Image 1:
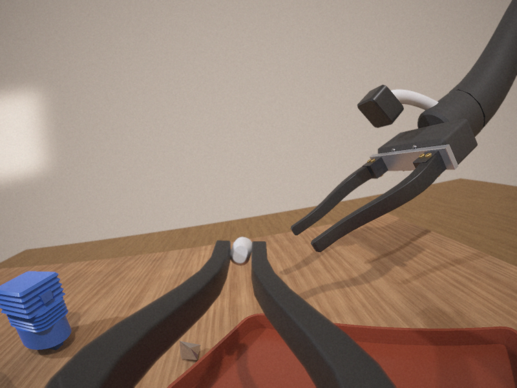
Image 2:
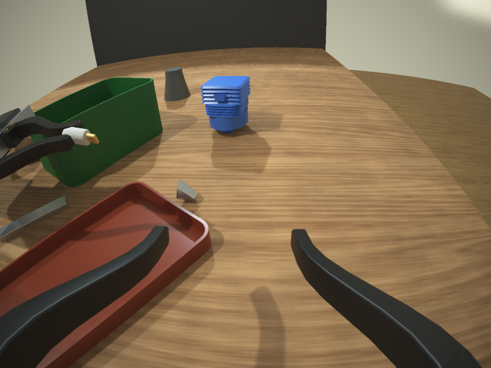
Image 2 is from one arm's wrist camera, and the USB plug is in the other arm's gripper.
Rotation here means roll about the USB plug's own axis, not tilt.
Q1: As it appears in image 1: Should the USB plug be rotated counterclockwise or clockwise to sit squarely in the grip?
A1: counterclockwise
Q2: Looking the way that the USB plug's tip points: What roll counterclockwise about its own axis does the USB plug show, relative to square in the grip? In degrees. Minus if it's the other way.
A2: -16
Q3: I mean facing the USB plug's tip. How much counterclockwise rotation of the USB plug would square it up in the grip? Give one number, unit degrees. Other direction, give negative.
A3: -16
